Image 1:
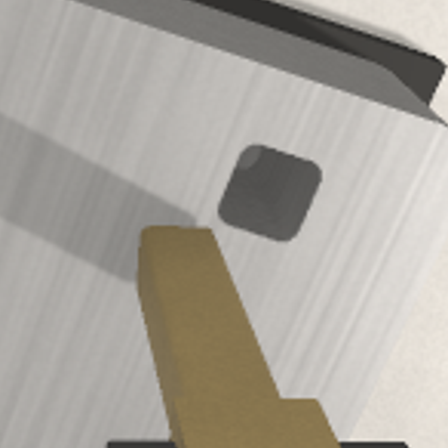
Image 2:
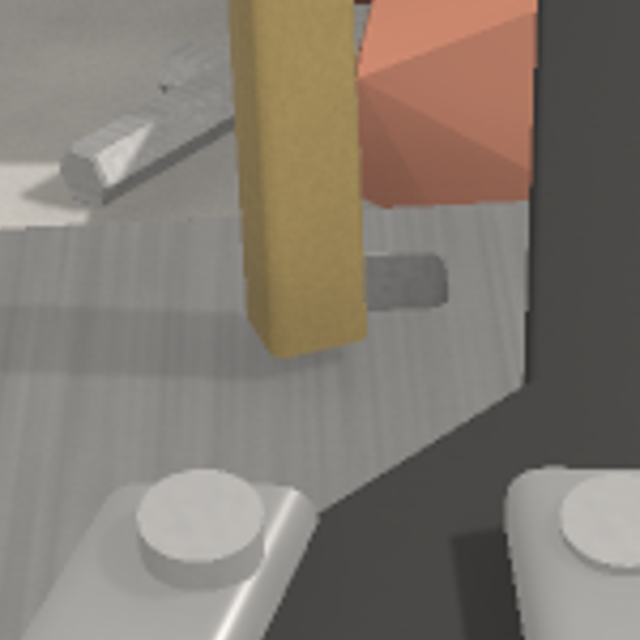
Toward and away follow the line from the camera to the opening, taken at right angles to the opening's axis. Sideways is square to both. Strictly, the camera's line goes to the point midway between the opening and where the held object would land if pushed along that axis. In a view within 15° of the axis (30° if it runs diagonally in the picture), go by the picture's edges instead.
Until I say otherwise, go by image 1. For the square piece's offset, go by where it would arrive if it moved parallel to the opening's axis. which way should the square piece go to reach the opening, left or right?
right
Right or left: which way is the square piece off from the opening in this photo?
It's off to the left.
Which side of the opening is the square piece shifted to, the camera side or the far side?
The far side, 2.3 mm.
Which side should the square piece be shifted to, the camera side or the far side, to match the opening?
The camera side, 2.3 mm.
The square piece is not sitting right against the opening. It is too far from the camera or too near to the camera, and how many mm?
Too far from the camera, by 2.3 mm.
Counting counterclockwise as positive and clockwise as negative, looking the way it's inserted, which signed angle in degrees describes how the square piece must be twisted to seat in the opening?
-18°
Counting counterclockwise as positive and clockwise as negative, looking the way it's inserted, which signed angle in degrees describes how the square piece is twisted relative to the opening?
18°
